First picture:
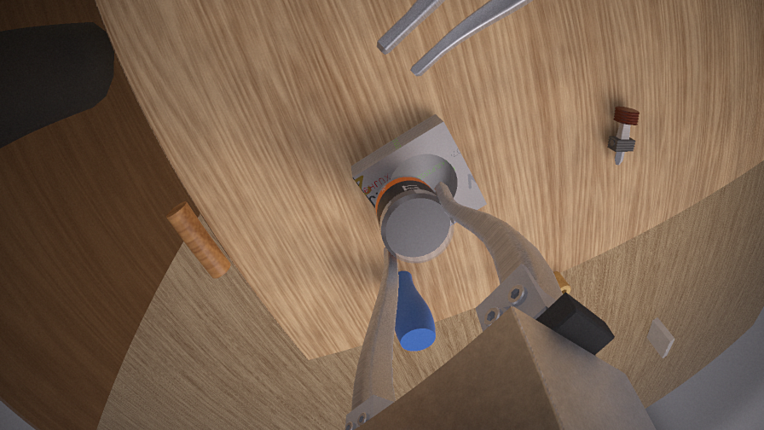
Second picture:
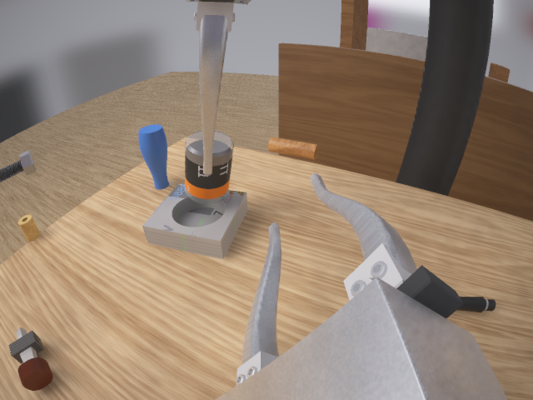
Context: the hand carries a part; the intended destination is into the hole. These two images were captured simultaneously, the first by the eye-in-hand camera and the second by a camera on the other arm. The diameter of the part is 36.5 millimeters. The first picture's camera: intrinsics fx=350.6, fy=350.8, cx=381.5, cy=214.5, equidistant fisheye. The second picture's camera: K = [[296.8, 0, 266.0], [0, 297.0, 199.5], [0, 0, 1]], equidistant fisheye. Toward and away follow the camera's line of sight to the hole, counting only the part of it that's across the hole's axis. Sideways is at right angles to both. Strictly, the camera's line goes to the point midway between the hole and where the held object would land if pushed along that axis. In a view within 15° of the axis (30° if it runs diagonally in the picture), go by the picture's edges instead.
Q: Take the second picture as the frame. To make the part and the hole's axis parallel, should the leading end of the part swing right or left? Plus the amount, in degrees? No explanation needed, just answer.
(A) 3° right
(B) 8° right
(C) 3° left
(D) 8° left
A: B
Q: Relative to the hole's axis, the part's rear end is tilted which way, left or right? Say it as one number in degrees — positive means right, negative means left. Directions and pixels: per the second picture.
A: 8
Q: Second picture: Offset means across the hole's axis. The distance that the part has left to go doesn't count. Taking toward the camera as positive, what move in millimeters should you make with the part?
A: 11.9 mm
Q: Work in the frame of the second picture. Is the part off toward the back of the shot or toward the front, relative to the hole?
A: Toward the back
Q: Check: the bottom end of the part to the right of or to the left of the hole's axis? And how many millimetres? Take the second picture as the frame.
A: 9.1 mm right
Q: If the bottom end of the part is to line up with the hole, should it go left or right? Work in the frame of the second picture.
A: Left
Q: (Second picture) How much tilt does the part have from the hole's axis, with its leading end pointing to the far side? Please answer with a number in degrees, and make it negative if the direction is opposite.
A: 10
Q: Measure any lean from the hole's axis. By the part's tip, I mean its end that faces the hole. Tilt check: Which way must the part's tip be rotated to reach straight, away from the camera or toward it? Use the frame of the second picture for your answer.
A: The tip must be rotated 10° toward the camera.
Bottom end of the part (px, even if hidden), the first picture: [404, 203]
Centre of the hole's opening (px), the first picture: [423, 187]
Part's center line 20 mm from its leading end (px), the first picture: [409, 213]
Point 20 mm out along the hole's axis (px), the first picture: [431, 202]
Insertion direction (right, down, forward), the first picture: [-0.12, -0.50, 0.86]
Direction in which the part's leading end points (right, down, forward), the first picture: [-0.08, -0.30, 0.95]
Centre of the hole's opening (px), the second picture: [198, 209]
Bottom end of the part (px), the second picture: [206, 190]
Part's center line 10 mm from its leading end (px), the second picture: [207, 181]
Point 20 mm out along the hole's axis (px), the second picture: [195, 188]
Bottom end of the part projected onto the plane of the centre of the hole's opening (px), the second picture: [208, 199]
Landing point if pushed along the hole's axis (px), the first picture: [402, 196]
